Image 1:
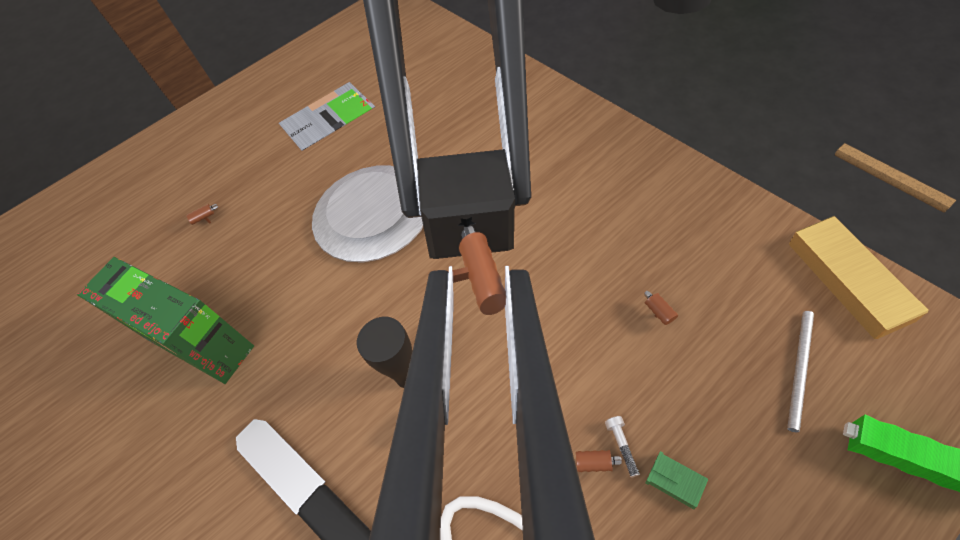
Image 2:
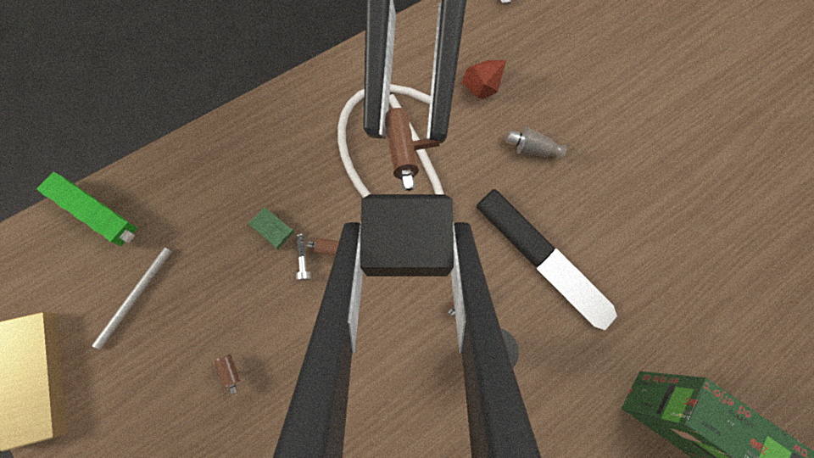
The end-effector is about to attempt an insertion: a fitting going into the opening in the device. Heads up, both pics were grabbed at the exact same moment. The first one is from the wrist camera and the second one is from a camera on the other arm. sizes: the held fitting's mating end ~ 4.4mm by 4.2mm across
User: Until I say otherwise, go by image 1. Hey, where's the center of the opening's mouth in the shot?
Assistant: [466, 222]
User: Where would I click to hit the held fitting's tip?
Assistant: [467, 229]
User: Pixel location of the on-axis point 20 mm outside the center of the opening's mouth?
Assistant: [473, 277]
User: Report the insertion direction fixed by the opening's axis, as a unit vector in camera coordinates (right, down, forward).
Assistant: [-0.11, -0.82, 0.57]
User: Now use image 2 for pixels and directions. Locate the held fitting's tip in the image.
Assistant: [409, 189]
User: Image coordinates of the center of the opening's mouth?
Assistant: [409, 197]
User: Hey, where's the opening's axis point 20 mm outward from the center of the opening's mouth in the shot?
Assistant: [409, 139]
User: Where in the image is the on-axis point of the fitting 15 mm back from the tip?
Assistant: [401, 147]
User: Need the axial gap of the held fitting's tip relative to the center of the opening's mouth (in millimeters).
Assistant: 3
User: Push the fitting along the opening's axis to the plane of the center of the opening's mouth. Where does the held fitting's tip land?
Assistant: [409, 197]
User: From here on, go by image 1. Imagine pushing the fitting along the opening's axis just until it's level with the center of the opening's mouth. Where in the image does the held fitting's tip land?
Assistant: [466, 222]
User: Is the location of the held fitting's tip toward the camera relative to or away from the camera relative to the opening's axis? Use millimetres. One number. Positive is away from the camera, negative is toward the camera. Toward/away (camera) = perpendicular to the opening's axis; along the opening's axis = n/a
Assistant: 0
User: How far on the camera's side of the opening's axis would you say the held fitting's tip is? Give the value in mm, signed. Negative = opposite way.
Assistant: 0
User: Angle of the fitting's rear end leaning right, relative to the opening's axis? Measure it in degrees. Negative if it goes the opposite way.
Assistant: 10
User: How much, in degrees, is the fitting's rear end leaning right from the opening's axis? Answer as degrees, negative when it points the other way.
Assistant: 10
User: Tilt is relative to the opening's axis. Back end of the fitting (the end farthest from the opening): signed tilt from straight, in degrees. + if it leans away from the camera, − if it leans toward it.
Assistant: 3°
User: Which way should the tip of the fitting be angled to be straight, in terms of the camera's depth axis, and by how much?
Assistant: Away from the camera, 3°
